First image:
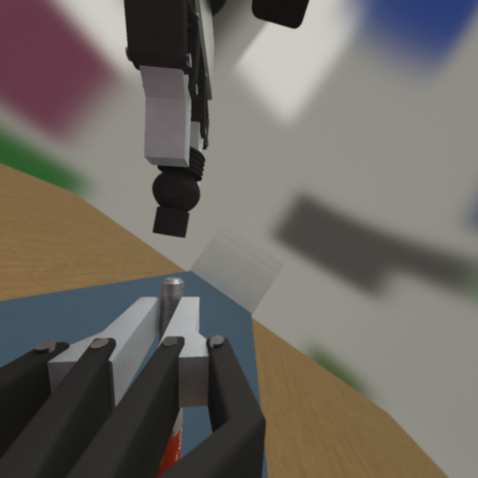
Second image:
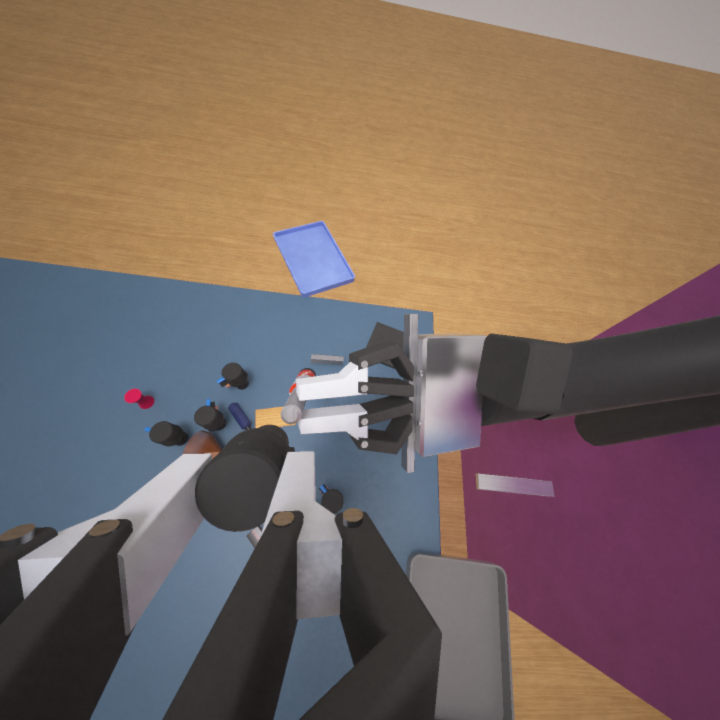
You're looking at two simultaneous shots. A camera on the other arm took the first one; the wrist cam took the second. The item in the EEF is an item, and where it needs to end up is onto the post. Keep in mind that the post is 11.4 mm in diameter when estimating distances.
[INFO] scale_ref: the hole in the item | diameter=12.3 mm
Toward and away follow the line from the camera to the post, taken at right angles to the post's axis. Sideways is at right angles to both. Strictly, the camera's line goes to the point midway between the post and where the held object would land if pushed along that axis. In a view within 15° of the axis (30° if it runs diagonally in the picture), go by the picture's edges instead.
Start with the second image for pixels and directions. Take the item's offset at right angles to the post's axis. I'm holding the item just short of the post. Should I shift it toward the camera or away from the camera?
I should shift it toward the camera.

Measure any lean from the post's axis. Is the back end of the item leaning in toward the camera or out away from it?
toward
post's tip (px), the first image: (173, 278)
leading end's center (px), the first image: (169, 235)
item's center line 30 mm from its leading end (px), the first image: (178, 184)
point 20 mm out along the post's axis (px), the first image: (174, 241)
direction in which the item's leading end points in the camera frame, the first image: [-0.17, 0.99, -0.03]
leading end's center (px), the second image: (268, 443)
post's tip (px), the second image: (290, 415)
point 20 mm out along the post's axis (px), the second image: (284, 429)
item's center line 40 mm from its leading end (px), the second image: (247, 479)
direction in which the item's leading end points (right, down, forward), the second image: [-0.17, -0.01, 0.99]
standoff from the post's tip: 24 mm
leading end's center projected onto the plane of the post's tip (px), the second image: (278, 424)
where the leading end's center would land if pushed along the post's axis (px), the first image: (167, 276)

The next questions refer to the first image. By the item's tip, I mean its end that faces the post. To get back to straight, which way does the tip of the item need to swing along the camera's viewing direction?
Toward the camera

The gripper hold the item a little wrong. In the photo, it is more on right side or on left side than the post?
Left side

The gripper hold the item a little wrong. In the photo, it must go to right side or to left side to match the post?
Right side
